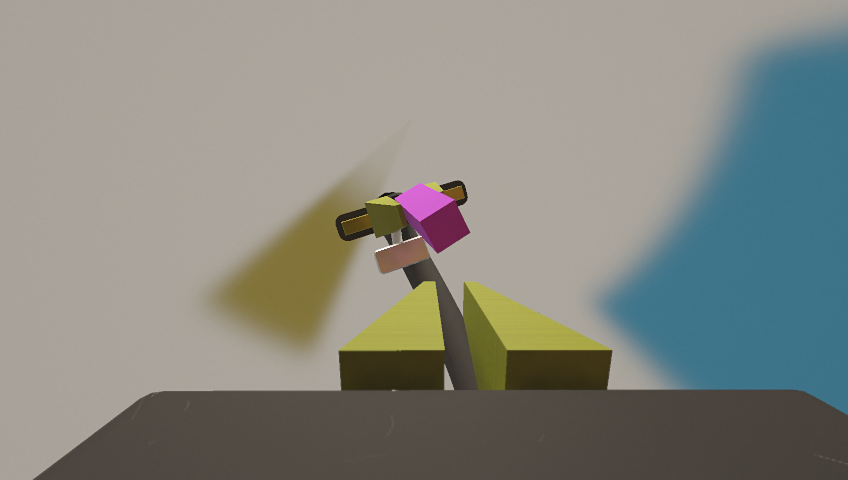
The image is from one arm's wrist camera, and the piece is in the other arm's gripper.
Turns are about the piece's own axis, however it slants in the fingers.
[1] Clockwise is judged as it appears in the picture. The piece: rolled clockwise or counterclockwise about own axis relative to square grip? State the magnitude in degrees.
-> 15 deg counterclockwise
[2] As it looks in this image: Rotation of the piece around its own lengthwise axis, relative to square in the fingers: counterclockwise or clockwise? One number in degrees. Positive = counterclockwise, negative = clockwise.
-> 15
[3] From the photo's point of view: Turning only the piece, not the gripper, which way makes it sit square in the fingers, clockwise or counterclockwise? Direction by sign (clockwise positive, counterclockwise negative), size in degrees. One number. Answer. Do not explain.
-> 15
